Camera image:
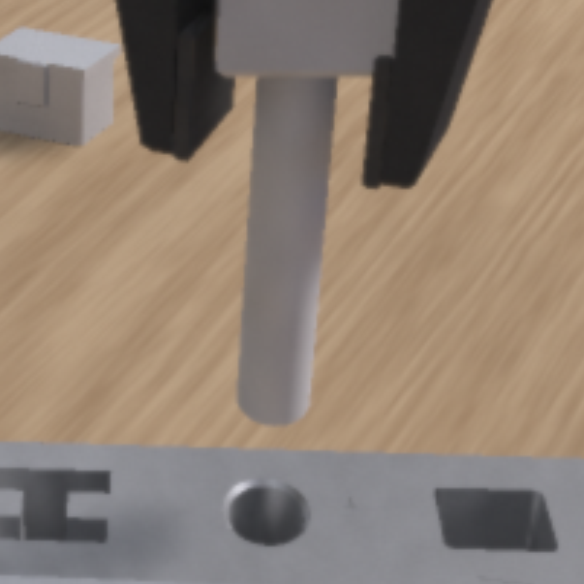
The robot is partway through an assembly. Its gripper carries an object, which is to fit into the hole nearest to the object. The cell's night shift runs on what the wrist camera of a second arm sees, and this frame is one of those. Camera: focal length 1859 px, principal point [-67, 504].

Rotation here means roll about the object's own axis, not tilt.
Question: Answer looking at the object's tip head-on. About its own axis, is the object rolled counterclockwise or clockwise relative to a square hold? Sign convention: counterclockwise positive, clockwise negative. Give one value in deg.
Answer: -18

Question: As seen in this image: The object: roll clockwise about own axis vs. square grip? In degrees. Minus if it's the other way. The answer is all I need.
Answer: -18

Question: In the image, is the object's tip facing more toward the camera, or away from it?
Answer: away

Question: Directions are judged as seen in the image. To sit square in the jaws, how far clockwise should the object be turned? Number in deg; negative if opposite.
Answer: 18

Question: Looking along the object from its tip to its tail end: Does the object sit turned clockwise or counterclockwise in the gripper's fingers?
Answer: clockwise
